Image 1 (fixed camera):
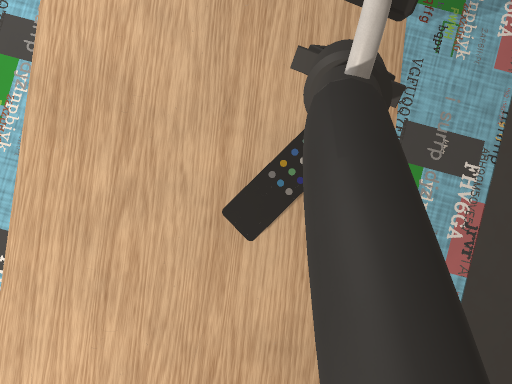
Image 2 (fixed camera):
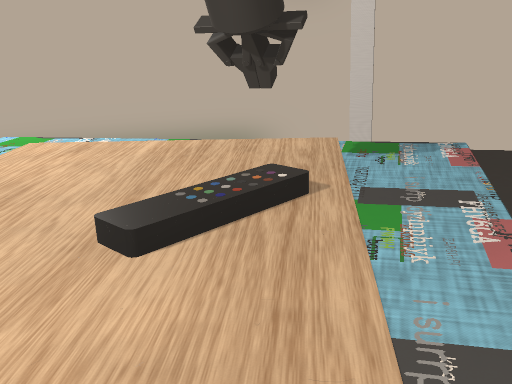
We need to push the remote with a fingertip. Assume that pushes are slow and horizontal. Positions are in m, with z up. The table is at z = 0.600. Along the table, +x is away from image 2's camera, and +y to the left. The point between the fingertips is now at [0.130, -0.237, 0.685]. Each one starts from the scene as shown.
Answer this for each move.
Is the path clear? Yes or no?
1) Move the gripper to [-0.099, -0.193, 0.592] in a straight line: No
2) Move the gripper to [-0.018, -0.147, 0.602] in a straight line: No
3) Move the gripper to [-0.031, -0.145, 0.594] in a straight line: No
